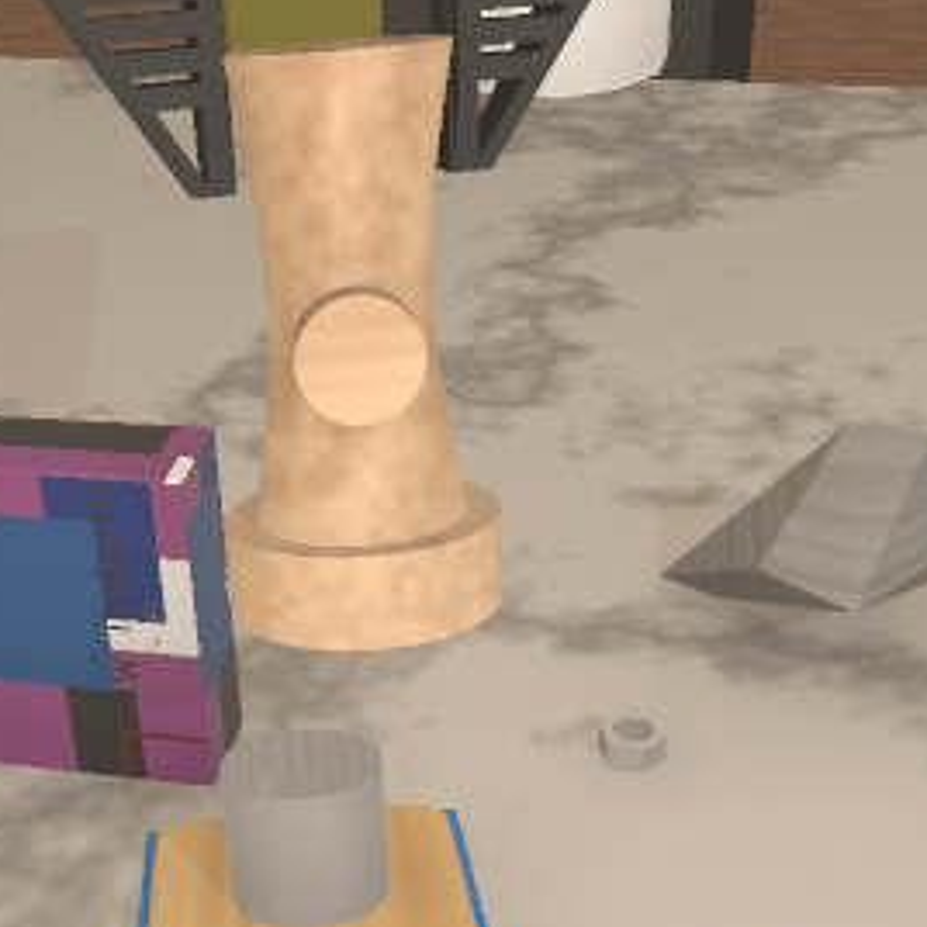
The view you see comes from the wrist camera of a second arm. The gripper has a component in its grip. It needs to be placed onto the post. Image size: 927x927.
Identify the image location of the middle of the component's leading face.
(366, 601)
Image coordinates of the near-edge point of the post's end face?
(301, 799)
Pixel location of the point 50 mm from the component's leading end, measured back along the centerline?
(343, 197)
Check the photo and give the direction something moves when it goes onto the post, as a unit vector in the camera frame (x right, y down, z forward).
[0.08, 0.92, 0.37]
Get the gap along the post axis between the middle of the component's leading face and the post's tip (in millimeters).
27.5 mm
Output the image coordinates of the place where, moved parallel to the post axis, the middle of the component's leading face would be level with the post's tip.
(377, 794)
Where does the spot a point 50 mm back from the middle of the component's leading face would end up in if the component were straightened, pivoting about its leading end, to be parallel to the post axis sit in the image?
(343, 197)
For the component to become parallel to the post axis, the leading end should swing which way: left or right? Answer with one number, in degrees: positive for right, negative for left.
0
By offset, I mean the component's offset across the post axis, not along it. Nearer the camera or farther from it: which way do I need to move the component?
Farther from it.
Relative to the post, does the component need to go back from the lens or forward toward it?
Back from the lens, 11.4 mm.
